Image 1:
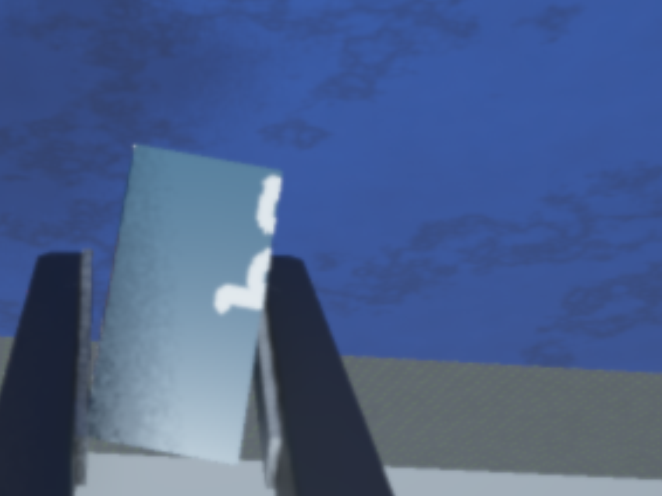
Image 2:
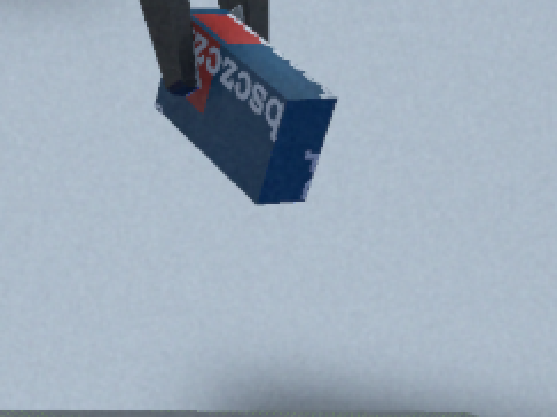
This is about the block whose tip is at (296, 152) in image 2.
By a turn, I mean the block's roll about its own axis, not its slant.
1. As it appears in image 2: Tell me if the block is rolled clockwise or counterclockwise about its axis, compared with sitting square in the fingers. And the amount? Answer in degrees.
counterclockwise, 9°

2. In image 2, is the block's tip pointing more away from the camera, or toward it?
toward
